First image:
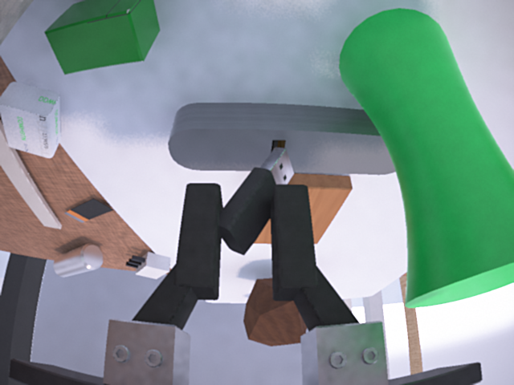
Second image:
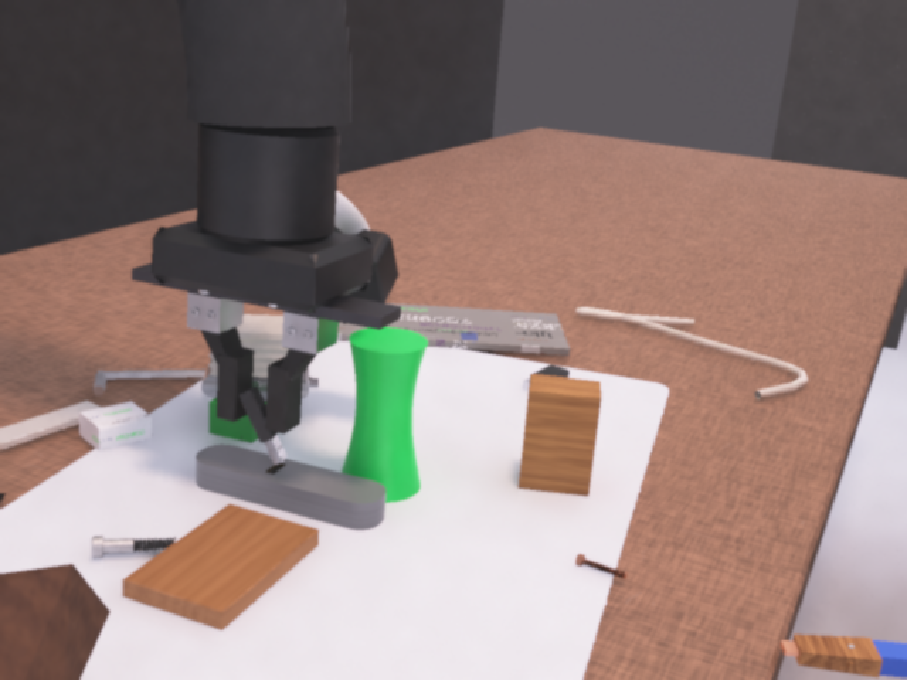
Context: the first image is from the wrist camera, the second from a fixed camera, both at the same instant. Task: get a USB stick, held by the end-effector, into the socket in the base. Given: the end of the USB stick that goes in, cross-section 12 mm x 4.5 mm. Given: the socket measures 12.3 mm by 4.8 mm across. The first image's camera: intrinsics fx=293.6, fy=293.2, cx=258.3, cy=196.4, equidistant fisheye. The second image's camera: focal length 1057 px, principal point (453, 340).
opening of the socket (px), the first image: (277, 151)
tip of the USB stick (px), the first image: (285, 160)
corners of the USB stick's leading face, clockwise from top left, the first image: (275, 146), (286, 148), (294, 173), (283, 171)
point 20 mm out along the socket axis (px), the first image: (280, 198)
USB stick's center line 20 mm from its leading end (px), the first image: (256, 201)
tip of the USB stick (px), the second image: (280, 460)
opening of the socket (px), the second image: (275, 468)
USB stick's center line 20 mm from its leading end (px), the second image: (262, 422)
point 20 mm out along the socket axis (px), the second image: (276, 428)
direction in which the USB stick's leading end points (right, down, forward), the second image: [0.40, 0.91, 0.10]
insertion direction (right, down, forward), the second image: [-0.08, 0.94, 0.32]
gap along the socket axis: 4.3 mm
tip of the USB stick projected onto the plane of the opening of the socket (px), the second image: (280, 469)
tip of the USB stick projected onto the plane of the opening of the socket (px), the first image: (284, 151)
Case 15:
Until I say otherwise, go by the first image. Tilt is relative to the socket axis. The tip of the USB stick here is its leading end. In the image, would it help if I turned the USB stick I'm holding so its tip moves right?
No
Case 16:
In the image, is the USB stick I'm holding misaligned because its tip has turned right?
Yes
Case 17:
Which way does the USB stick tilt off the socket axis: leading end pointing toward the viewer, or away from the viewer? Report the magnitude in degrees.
6° away
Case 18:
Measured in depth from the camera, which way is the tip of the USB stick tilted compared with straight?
Away from the camera
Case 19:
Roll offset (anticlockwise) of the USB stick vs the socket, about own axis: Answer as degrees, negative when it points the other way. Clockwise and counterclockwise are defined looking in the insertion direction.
24
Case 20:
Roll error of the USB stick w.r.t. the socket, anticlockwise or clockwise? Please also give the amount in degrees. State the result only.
24° anticlockwise
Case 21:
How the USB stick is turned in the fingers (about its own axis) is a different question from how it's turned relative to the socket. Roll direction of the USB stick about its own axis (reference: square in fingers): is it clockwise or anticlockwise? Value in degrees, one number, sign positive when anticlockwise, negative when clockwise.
23
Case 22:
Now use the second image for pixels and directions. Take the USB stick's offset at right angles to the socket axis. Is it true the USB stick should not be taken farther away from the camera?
No
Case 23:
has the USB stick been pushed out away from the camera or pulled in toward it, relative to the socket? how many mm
pulled in toward the camera, 1.1 mm
